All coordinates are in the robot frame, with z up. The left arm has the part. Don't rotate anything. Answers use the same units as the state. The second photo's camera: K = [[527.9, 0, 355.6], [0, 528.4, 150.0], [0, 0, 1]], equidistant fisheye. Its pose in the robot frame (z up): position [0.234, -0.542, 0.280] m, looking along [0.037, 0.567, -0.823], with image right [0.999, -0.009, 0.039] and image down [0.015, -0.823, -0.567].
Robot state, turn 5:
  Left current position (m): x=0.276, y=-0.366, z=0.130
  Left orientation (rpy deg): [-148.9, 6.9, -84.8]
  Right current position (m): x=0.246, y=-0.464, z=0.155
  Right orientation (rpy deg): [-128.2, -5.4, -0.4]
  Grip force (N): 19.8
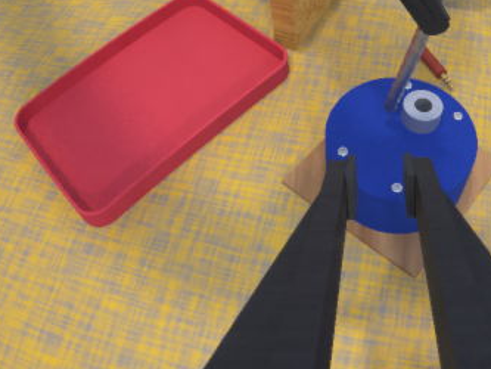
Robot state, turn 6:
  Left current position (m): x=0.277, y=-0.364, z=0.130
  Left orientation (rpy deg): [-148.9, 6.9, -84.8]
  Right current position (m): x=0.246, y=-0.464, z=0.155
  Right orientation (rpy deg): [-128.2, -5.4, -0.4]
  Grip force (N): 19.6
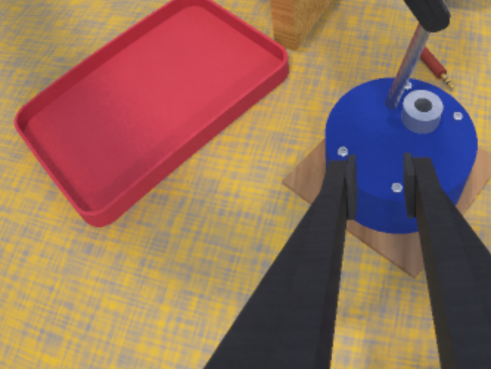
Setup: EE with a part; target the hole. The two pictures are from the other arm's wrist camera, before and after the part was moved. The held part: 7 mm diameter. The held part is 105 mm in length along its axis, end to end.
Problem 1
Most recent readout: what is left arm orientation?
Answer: [-148.9, 6.9, -84.8]
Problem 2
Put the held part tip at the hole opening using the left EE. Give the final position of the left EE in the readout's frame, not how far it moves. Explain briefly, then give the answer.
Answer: Now at x=0.277, y=-0.364, z=0.130
Move by x=0.019, y=0.001, z=-0.001
x: 0.277 + 0.019 = 0.296
y: -0.364 + 0.001 = -0.363
z: 0.130 - 0.001 = 0.129
Answer: x=0.296, y=-0.363, z=0.129
